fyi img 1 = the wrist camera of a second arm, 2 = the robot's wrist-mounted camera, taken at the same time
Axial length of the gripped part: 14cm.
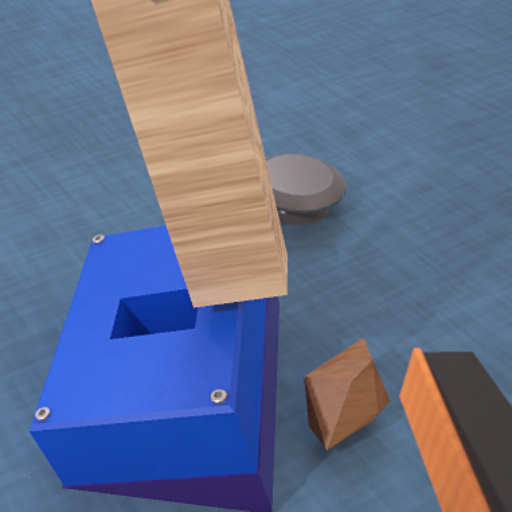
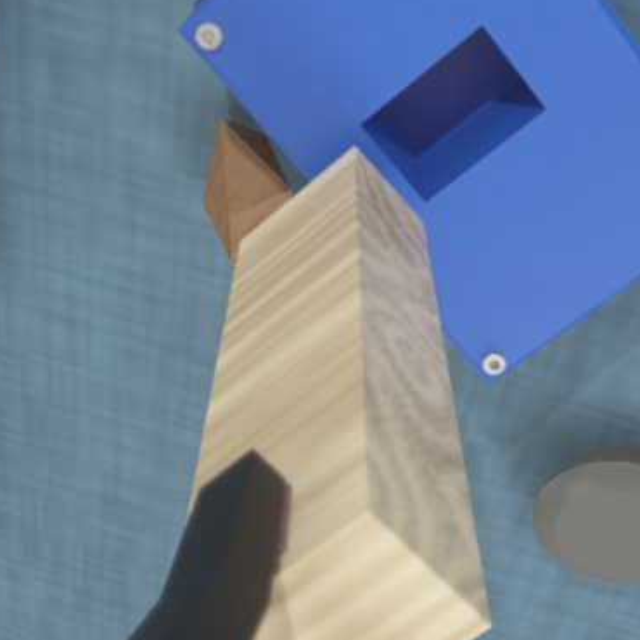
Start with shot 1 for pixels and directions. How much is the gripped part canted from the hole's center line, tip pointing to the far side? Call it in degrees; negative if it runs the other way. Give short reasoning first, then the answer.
If it were straight, the gripped part would be seen about 52° from end-on
It's seen about 54° from end-on
Its back end leans 54 - 52 = 2° to the far side, so its tip points to the near side
=> -2
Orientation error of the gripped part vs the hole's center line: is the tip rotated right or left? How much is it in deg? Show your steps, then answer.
Tip at (241, 281)
50 mm back along its center line: (210, 171)
If it were straight, that would be at (208, 175)
The difference has a component of 3.8 px right
At about 2.84 px/mm, that's 3.8 / 2.84 = 1.3 mm
Its back end leans asin(1.3 / 50) = 1° that way, so its tip points left
=> Left, 1°
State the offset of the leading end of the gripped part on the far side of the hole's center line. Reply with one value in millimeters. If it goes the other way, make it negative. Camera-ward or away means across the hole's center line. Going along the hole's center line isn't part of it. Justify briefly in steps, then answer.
Shot 1: tip at (241, 281), hole at (155, 312)
Shot 2: tip at (331, 231), hole at (452, 117)
Let g be the gap along the axis, d the offset away from shot 1's camera, and s the offset to the right in shot 1
s ≈ 36.7 mm
In shot 1 it looks -1.5 mm out along the axis: 0.78 g + 0.62 d - 0.05 s = -1.5
In shot 2 it looks -34.9 mm across the axis (right is positive): 0.66 d - 0.75 s = -34.9
Solving: g = 9.3 mm, d = -11.2 mm
=> -11.2
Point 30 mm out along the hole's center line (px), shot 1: (132, 257)
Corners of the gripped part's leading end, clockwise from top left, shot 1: (199, 268), (287, 255), (286, 294), (193, 307)
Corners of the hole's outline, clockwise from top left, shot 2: (359, 124), (482, 24), (546, 109), (425, 203)
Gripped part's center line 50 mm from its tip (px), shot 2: (330, 327)
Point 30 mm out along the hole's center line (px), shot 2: (462, 153)
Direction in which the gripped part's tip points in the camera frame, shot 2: [-0.02, -0.48, 0.87]
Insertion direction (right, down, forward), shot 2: [0.00, -0.45, 0.89]
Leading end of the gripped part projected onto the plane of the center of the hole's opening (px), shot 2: (332, 218)
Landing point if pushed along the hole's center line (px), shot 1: (246, 298)
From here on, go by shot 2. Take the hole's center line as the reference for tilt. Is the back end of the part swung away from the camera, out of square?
Yes
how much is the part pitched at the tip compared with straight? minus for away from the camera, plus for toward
+3°
